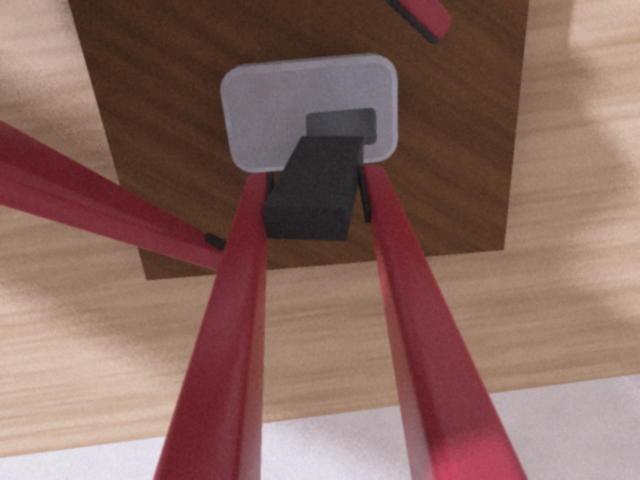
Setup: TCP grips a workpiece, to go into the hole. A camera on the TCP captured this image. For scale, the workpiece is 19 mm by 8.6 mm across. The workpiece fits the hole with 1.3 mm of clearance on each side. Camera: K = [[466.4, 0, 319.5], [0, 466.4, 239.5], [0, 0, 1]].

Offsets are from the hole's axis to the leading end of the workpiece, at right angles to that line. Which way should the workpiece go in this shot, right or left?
It should go right.
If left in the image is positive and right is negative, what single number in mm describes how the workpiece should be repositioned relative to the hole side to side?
-2.9 mm
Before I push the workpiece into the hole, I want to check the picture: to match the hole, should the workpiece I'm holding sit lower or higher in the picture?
higher
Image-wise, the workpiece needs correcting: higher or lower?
Higher
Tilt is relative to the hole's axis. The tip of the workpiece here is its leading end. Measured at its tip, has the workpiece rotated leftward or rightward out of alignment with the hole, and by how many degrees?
Rightward, 11°
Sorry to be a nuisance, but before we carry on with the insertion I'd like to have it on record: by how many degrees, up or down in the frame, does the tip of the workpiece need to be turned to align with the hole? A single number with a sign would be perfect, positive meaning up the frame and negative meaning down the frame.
-8°
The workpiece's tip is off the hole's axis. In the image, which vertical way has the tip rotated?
Up
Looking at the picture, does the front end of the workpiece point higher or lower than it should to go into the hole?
higher
